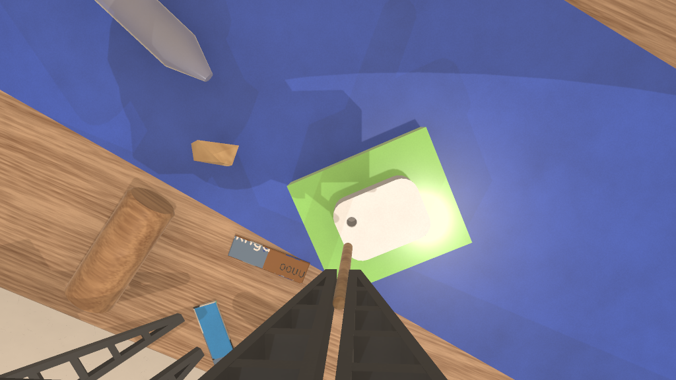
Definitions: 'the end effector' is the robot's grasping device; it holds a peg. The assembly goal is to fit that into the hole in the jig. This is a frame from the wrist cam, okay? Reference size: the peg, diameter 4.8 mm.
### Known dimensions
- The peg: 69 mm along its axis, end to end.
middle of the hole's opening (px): (351, 222)
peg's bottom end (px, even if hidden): (347, 247)
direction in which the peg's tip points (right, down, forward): [0.07, -0.15, 0.99]
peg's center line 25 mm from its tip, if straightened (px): (347, 262)
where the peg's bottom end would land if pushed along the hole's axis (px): (347, 231)

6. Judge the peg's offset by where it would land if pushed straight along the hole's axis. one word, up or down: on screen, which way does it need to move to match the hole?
up

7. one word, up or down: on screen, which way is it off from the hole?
down

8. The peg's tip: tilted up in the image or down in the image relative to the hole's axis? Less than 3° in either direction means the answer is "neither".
neither
